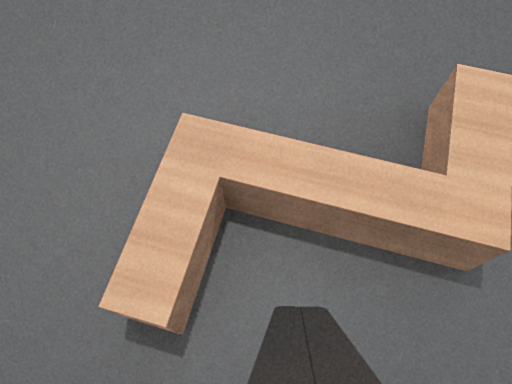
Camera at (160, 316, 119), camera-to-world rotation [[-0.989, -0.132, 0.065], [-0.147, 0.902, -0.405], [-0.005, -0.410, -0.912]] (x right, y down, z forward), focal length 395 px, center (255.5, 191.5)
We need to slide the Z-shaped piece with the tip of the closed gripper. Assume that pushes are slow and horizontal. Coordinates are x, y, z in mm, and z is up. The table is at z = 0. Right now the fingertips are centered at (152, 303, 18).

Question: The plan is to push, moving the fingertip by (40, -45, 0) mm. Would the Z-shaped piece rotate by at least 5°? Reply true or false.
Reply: true

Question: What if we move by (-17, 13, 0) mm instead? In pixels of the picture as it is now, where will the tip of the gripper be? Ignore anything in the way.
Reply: (366, 382)

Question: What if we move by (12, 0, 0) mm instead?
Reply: (249, 307)
